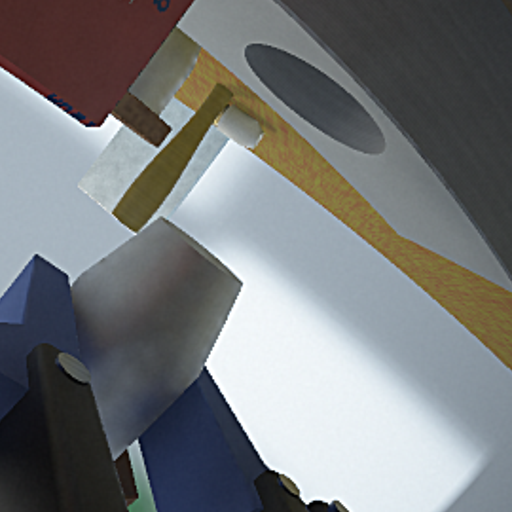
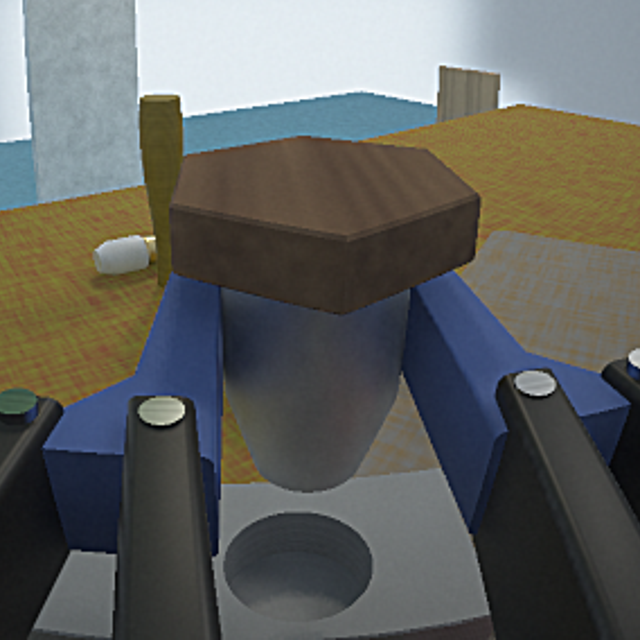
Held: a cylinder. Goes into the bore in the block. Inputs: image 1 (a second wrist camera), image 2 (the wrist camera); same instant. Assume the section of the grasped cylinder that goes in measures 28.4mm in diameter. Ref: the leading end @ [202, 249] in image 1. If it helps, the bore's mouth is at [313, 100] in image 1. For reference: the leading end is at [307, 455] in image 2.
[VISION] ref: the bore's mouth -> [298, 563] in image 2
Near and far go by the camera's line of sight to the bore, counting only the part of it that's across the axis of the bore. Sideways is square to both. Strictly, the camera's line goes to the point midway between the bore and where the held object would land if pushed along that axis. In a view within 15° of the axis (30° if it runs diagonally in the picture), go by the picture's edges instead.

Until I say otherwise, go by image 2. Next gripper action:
It's lined up and straight, so push it straight in.
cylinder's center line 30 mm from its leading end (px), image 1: [95, 373]
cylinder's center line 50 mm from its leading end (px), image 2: [318, 190]
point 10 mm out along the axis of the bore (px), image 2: [300, 535]
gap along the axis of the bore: 33 mm
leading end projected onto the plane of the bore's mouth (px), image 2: [299, 562]
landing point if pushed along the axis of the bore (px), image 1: [312, 100]
